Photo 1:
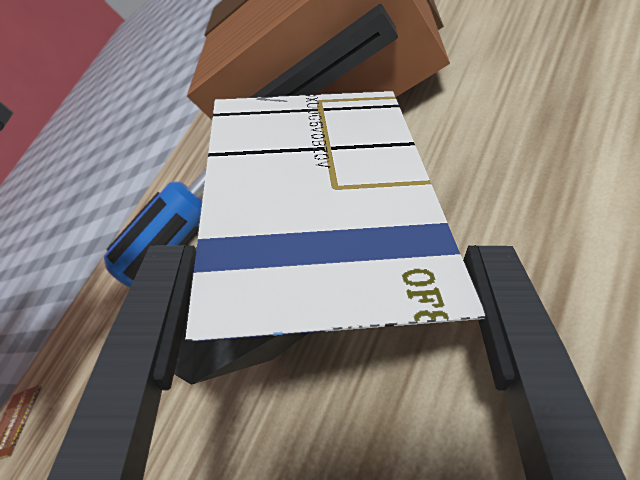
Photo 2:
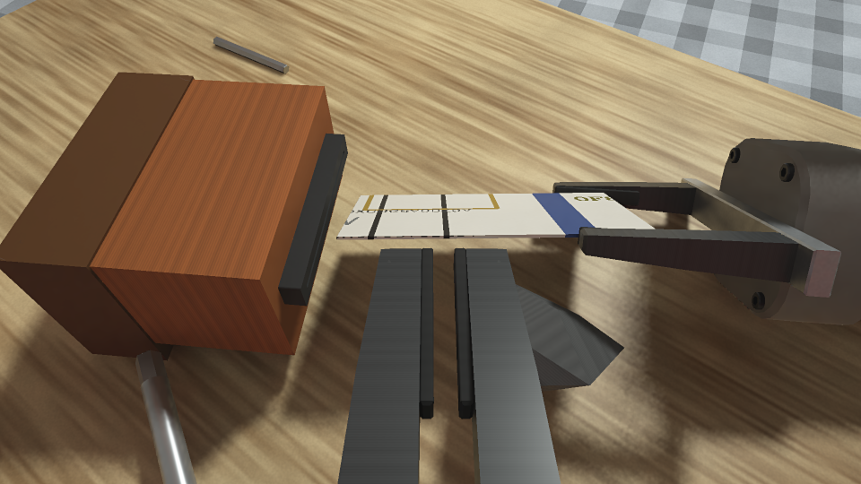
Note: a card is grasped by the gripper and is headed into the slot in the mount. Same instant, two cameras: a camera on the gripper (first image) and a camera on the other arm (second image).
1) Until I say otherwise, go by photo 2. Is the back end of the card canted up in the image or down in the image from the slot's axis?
up

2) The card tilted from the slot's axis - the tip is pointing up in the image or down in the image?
down

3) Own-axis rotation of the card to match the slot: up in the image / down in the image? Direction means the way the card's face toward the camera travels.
down

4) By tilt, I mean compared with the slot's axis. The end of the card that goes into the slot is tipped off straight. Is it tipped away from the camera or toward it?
toward

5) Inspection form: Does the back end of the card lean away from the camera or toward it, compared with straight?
The back end leans 4° away from the camera.
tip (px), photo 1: (304, 96)
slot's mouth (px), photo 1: (305, 84)
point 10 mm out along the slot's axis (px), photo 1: (304, 101)
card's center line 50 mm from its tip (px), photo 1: (320, 201)
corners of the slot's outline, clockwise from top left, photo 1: (242, 125), (375, 33), (377, 37), (245, 127)
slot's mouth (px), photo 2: (327, 213)
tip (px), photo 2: (350, 214)
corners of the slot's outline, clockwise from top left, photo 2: (343, 152), (343, 155), (308, 284), (307, 282)
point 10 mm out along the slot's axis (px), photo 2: (359, 215)
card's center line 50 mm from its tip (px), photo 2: (511, 212)
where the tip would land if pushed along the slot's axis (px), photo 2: (327, 212)
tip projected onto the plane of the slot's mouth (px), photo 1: (305, 84)

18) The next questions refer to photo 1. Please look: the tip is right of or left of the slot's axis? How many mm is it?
0.0 mm
